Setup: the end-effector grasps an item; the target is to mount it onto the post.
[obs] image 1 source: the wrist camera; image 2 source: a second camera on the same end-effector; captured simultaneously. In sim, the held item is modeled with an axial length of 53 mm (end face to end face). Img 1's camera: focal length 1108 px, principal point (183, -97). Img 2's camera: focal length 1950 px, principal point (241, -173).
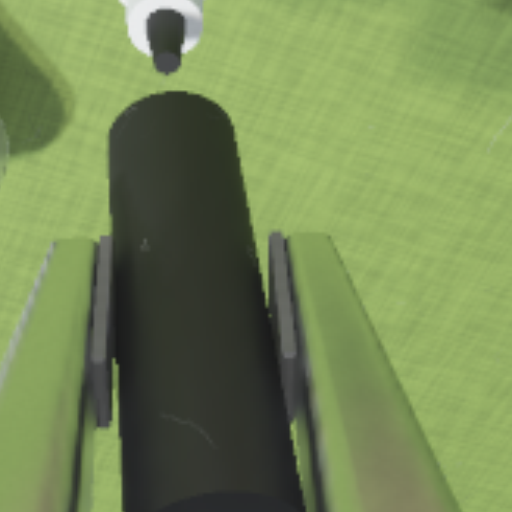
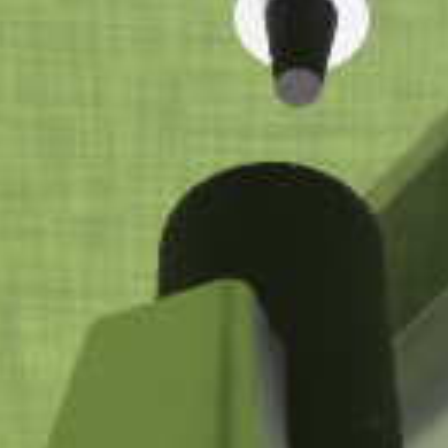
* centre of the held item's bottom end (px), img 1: (171, 139)
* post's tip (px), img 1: (167, 63)
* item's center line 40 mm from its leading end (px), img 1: (202, 417)
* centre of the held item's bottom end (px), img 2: (271, 252)
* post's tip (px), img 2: (298, 87)
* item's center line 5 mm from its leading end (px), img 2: (271, 295)
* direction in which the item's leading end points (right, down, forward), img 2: [0.00, -0.42, 0.91]
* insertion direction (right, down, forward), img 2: [0.05, -0.49, 0.87]
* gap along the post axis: 19.7 mm
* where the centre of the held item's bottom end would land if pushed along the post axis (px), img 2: (280, 92)
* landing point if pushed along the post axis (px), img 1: (166, 54)
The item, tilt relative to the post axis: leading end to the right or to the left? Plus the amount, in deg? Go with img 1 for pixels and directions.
left, 3°
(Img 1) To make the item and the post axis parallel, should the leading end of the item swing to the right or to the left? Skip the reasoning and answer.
right
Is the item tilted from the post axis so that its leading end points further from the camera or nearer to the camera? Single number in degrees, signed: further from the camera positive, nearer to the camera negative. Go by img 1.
-4
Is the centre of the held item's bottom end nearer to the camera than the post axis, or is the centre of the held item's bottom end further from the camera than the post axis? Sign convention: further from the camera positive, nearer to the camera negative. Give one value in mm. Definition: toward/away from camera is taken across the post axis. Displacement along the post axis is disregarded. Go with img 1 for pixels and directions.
-1.5
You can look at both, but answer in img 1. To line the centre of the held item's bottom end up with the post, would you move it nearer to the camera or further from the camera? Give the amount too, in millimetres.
further, 1.5 mm
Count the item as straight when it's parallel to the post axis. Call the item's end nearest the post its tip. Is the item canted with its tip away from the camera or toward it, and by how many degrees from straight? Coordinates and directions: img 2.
Tip away from the camera, 4°
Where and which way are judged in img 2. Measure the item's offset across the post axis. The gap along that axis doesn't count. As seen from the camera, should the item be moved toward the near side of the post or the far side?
near
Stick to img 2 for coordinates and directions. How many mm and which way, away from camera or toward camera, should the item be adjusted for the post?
0.6 mm toward the camera.
